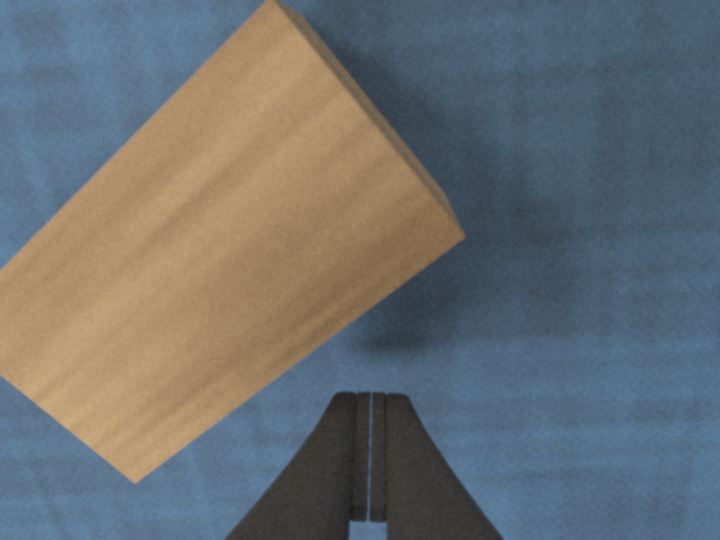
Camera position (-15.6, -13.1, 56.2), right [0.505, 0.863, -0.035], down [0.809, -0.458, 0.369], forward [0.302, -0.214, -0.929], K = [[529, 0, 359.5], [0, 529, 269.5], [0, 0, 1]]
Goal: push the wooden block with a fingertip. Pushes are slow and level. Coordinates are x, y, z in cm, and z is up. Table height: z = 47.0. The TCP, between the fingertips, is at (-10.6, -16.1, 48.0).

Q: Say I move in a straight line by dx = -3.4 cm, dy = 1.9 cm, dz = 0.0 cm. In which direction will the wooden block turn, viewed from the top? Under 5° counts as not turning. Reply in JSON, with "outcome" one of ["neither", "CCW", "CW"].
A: {"outcome": "CCW"}

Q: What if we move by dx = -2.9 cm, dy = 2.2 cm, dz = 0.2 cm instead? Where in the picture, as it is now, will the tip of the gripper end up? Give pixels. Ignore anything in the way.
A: (399, 213)
